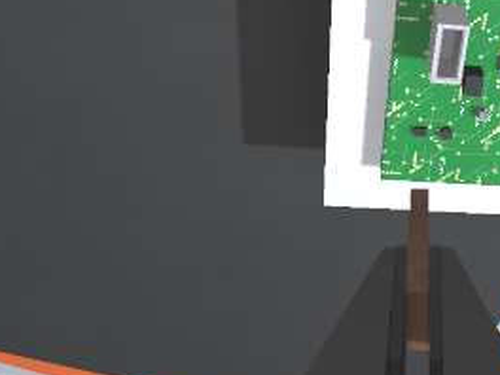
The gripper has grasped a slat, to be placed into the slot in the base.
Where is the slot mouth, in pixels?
(449, 55)
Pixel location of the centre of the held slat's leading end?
(420, 215)
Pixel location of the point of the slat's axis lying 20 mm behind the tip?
(419, 264)
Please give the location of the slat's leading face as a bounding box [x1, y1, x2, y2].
[410, 188, 429, 241]
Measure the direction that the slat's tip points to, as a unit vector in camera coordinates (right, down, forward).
[0.00, -0.47, 0.88]
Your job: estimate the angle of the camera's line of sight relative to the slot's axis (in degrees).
28°
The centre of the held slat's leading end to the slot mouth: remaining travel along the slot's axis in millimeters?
74.3 mm
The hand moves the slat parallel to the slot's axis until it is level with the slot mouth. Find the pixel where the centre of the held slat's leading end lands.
(408, 71)
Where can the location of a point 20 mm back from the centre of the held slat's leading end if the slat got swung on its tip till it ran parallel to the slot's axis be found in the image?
(424, 273)
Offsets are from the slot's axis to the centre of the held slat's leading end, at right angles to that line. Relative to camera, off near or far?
Far
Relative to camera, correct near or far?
Near
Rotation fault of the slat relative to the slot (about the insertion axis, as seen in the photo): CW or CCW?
CCW
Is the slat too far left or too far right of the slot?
left
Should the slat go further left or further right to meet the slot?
right
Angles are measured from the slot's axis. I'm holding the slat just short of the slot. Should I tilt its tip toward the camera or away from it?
Toward the camera.
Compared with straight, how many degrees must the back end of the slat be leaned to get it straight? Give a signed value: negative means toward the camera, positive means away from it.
+8°
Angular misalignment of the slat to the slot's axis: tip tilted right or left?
right
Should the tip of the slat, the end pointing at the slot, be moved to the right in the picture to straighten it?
No
